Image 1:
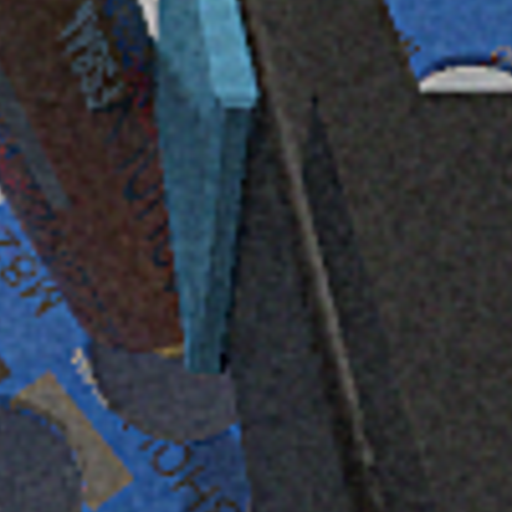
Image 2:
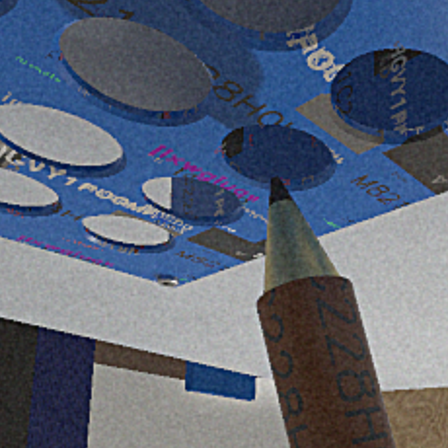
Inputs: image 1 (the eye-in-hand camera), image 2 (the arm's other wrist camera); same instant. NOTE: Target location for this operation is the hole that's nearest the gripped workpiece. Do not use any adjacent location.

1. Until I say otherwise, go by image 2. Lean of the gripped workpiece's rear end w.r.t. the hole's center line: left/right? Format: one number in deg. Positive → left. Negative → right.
-15

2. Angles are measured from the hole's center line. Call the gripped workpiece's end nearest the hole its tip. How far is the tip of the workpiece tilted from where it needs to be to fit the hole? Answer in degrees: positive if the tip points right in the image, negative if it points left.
-15°

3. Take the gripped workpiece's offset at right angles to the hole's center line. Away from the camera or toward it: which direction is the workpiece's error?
Toward the camera.

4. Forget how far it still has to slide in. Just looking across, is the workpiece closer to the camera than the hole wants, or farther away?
closer
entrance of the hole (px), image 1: (175, 355)
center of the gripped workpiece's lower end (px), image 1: (179, 353)
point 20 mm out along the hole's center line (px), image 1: (195, 276)
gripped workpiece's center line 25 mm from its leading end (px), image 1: (133, 250)
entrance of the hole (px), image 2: (277, 161)
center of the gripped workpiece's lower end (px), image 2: (275, 179)
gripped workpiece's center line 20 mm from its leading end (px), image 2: (304, 295)
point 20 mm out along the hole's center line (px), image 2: (273, 278)
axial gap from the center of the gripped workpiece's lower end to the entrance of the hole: 3.9 mm
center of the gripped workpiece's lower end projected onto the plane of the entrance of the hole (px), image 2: (276, 157)
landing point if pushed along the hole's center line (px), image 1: (176, 367)
